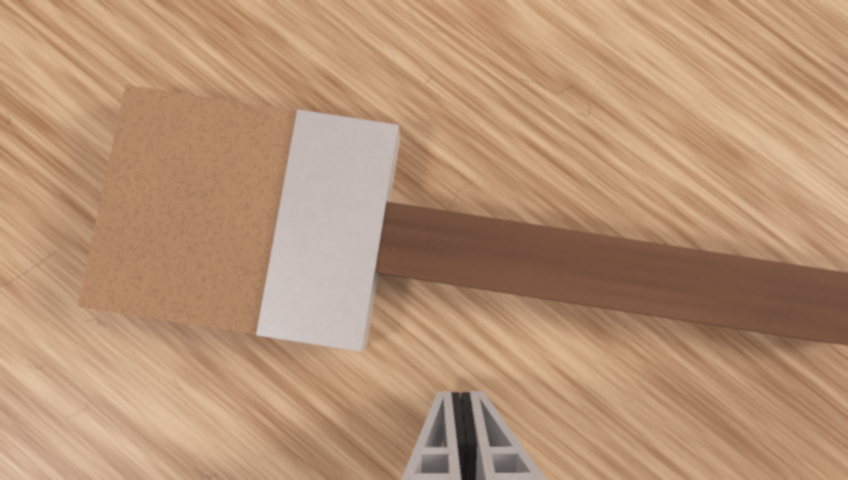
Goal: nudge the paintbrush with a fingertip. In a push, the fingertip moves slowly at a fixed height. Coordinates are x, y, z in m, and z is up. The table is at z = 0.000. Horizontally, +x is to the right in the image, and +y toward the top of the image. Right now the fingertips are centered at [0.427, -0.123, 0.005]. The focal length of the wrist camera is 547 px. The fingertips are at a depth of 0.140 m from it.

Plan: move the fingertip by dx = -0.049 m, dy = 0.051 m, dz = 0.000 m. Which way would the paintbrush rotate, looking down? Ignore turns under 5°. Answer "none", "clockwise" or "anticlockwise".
clockwise

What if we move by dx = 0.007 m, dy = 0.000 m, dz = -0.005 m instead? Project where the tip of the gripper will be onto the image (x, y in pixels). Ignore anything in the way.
[485, 407]
